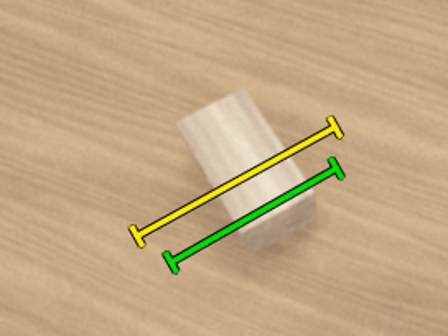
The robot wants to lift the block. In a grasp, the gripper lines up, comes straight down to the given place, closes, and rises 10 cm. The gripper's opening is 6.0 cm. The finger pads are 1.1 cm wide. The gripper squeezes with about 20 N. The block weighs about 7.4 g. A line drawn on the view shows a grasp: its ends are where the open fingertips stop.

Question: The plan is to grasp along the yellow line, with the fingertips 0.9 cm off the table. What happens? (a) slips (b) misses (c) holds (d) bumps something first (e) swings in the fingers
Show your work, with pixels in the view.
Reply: Open fingertips: [137, 236] and [335, 127]
Way in: clear.
The fingers overlap it by 0.6 cm from their tips.
Width at the pads: 2.0 cm
Once gripped, the pads press on it head-on.
Weight: about 7.4 g
Center of mass: [247, 170], 0.2 cm horizontally from the middle of where it's gripped
The pads can hold that.
Answer: c
